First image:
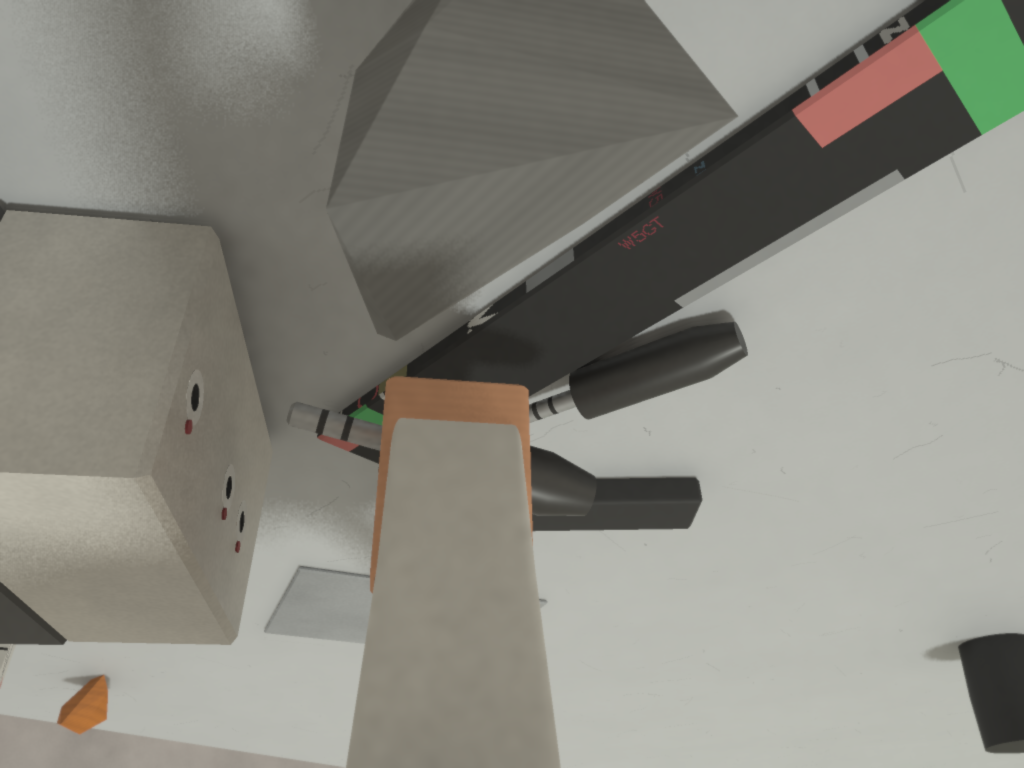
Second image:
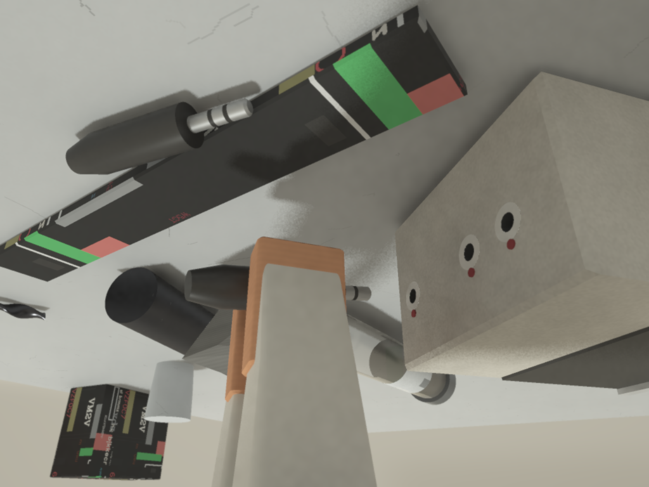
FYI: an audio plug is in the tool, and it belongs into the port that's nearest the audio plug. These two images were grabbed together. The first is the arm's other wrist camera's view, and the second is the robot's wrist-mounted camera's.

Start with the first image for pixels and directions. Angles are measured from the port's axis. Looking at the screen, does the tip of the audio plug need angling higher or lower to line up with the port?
Lower
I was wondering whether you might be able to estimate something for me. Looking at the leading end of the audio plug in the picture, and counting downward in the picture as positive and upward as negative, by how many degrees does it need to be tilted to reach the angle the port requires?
+13°
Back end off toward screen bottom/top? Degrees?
Toward screen bottom, 13°
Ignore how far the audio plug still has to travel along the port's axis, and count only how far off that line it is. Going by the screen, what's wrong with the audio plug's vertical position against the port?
It's low
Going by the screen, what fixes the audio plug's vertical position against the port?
Bring it higher
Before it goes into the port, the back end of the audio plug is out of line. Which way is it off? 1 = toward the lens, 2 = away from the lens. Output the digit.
2
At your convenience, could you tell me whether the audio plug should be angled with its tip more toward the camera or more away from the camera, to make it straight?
Away
